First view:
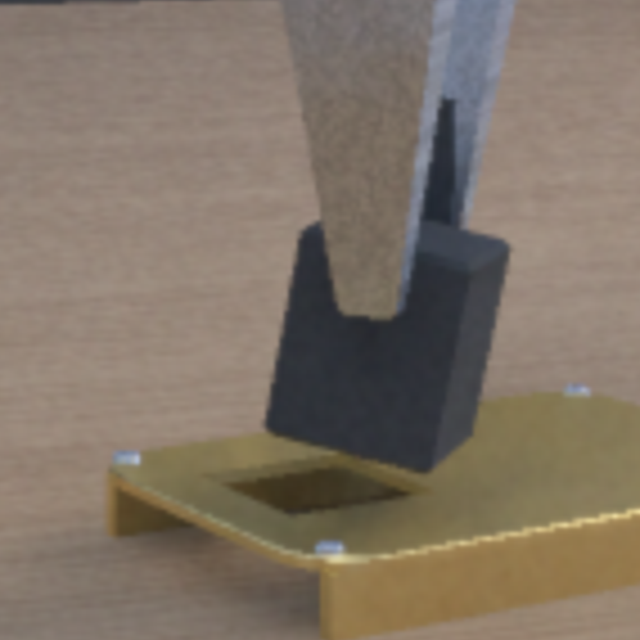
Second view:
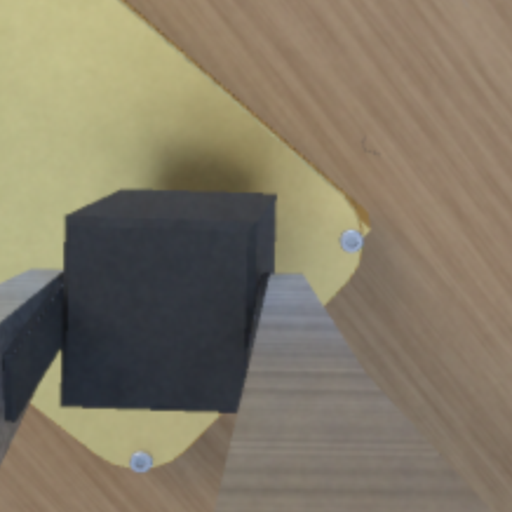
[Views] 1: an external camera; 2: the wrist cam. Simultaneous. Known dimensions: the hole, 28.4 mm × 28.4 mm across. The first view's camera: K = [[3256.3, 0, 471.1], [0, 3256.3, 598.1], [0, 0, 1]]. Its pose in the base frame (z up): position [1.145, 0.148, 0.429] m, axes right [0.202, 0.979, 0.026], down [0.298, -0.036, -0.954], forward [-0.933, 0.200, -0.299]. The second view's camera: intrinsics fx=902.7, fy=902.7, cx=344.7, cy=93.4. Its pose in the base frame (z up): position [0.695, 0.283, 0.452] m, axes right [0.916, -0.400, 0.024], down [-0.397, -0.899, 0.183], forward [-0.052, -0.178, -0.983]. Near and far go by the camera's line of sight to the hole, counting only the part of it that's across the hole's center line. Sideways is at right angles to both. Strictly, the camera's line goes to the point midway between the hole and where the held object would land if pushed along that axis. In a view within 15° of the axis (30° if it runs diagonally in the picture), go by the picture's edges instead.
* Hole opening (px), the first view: (317, 483)
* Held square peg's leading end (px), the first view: (368, 438)
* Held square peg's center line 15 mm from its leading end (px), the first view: (386, 348)
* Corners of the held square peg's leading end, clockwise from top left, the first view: (271, 435), (316, 404), (462, 442), (424, 474)
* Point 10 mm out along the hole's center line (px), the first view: (318, 424)
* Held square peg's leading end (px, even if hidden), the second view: (198, 266)
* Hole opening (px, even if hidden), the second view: (154, 300)
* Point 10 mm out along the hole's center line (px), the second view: (144, 322)
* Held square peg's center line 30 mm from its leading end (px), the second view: (162, 309)
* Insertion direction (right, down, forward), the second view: [-0.02, -0.18, 0.98]
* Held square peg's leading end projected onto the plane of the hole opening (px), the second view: (206, 245)
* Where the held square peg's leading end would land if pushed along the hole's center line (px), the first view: (367, 505)
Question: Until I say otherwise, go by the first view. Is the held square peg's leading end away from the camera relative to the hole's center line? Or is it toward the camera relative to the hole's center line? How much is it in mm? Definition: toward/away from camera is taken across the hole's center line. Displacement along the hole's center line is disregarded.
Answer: Toward, 12.6 mm
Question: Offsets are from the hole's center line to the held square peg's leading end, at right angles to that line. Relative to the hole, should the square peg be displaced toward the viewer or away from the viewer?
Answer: Away from the viewer
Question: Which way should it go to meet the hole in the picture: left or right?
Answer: Left
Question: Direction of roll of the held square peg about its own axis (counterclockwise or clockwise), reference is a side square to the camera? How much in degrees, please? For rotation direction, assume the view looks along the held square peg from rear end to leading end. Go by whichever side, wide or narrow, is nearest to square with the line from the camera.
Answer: Clockwise, 12.6°
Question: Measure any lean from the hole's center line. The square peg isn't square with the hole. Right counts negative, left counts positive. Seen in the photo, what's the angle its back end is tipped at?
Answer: -9.8°
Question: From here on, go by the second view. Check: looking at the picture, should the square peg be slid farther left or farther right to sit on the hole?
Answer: Farther left
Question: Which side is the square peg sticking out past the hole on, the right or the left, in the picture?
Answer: right
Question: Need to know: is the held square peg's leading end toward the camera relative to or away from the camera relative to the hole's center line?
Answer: Toward
